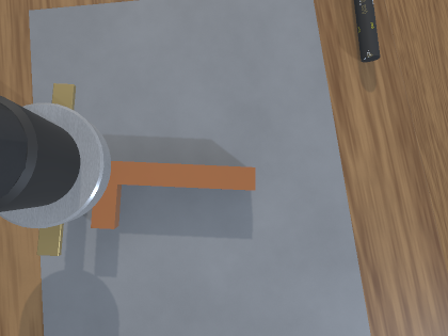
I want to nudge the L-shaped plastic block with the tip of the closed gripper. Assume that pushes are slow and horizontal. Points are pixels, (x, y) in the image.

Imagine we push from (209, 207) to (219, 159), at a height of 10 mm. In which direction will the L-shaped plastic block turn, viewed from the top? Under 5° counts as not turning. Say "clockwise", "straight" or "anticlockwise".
anticlockwise

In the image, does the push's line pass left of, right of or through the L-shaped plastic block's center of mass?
Right of it

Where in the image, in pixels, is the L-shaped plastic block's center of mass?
(160, 181)
